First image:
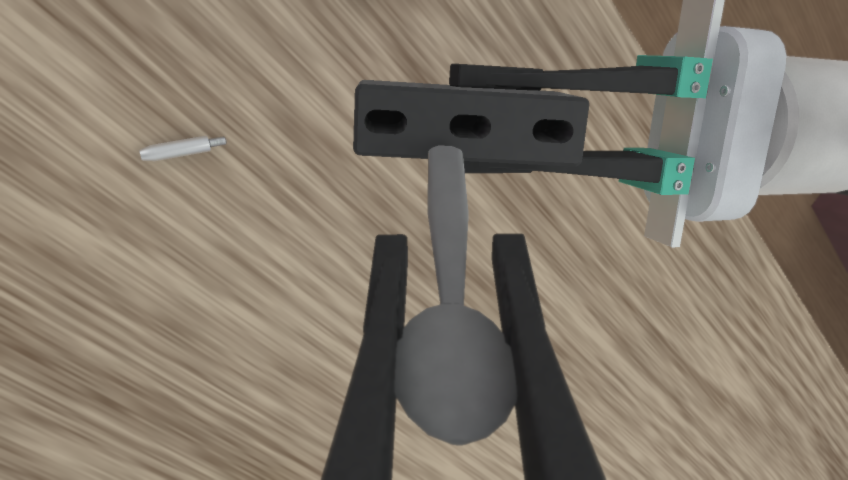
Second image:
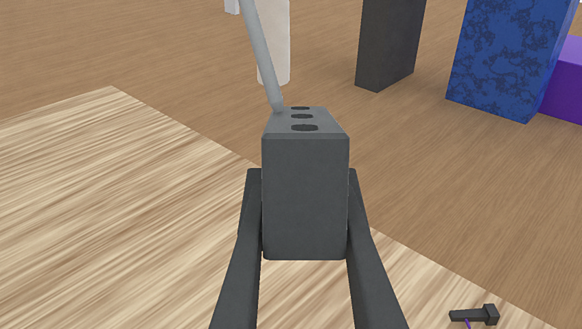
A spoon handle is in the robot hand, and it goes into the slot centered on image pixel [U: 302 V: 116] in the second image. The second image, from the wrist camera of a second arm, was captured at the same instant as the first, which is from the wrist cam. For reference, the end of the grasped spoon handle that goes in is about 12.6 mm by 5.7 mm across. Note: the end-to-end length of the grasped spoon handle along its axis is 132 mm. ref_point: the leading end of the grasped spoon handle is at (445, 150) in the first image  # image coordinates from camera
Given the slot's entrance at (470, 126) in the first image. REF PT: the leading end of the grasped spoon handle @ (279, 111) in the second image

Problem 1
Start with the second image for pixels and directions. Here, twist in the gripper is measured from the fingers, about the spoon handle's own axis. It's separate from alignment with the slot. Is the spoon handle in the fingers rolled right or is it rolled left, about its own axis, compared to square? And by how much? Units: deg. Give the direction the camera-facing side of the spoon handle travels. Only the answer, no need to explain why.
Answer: left, 4 degrees
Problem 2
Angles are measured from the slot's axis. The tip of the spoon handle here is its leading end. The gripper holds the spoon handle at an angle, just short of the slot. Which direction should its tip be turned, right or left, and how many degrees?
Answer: Left, 16 degrees
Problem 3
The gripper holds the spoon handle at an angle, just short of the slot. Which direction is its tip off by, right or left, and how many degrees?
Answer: Right, 16 degrees
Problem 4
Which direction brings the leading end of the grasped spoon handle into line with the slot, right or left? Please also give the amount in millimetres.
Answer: right, 8.9 mm
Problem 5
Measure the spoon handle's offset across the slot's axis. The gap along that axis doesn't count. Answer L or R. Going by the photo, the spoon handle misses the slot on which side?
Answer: L
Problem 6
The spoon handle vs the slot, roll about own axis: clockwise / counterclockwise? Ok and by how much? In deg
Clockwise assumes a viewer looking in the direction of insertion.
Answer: counterclockwise, 1 degree
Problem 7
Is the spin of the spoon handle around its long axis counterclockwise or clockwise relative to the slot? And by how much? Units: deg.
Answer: counterclockwise, 1 degree
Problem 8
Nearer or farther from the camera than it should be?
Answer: farther
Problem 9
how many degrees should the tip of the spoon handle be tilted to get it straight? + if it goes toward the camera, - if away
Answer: -3°
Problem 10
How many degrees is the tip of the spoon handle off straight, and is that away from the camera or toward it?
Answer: 3°, toward the camera
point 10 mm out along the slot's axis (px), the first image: (474, 129)
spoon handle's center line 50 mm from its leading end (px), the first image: (448, 220)
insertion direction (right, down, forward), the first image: [-0.07, -0.28, 0.96]
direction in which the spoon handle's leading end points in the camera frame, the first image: [0.01, -0.54, 0.84]
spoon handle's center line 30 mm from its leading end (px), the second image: (257, 36)
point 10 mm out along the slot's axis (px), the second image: (302, 89)
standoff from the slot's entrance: 0.8 mm
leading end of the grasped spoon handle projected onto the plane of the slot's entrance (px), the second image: (279, 113)
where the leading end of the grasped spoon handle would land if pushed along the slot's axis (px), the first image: (445, 149)
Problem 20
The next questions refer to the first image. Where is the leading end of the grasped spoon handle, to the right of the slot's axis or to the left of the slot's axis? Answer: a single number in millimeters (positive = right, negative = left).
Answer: -9.1
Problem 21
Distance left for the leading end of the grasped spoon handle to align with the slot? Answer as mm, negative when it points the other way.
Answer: -9.1
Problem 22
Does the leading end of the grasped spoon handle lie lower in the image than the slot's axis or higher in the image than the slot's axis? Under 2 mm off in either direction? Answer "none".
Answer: lower
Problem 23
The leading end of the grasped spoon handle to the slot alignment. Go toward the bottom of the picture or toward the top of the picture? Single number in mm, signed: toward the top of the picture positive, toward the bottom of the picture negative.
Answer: 8.3
